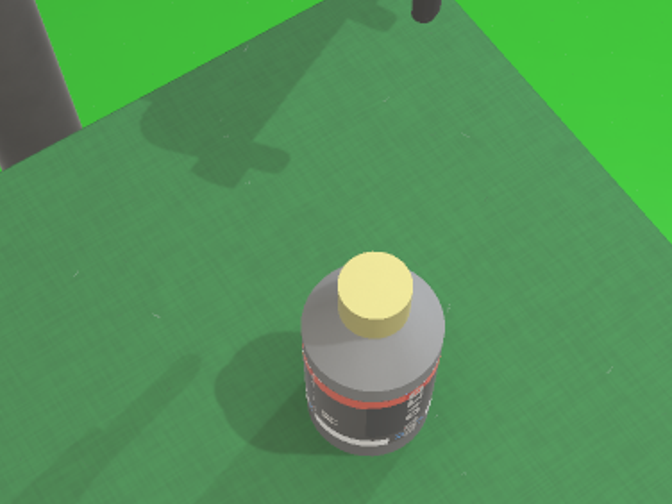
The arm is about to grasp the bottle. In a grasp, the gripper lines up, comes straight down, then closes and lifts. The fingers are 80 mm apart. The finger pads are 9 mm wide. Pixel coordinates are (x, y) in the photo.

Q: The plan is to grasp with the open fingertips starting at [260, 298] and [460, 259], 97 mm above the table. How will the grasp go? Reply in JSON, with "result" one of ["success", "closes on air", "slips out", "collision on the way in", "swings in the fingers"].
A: {"result": "slips out"}
